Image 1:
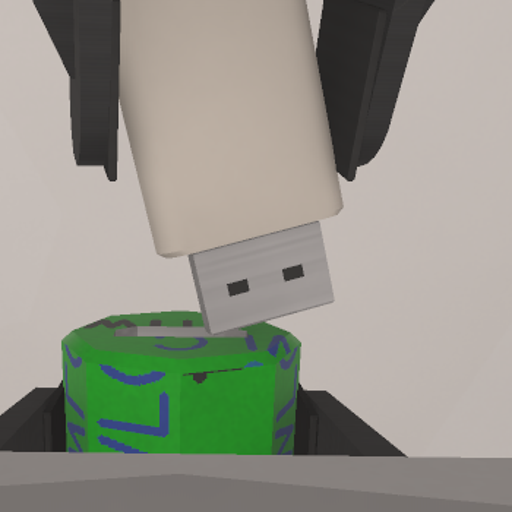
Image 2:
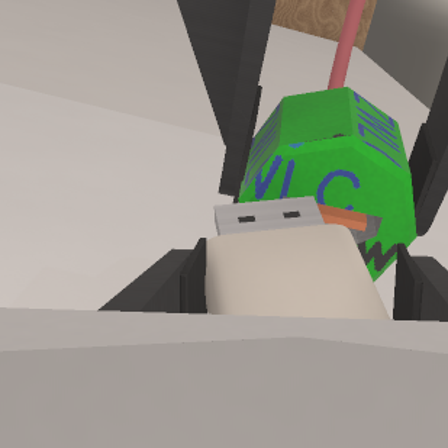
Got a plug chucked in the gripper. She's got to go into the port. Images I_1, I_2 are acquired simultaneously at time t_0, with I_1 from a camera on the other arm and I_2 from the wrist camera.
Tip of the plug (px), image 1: [267, 317]
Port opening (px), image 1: [181, 331]
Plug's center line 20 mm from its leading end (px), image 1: [227, 130]
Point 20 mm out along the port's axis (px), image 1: [183, 141]
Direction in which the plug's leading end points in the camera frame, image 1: [0.24, 0.94, 0.24]
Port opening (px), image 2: [328, 222]
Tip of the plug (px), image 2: [263, 213]
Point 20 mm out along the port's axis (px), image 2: [331, 303]
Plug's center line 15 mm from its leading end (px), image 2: [284, 279]
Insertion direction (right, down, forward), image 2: [0.04, -0.53, 0.84]
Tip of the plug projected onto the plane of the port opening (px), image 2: [264, 207]
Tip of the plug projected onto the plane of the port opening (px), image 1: [266, 332]
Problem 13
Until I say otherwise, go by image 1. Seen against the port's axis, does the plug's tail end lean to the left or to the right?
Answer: Left
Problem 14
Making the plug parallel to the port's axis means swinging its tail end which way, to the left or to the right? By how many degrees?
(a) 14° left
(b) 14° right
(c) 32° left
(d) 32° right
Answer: b
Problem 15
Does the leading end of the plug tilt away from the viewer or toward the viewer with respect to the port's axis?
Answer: Toward
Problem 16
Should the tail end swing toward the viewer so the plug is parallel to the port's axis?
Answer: Yes
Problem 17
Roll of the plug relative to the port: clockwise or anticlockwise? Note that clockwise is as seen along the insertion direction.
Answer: Anticlockwise
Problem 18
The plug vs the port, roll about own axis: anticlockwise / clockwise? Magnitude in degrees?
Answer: 12° anticlockwise
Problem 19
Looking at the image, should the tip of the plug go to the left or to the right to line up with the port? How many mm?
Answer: 9 mm left
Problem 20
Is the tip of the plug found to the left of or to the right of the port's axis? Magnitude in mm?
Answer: 9 mm right
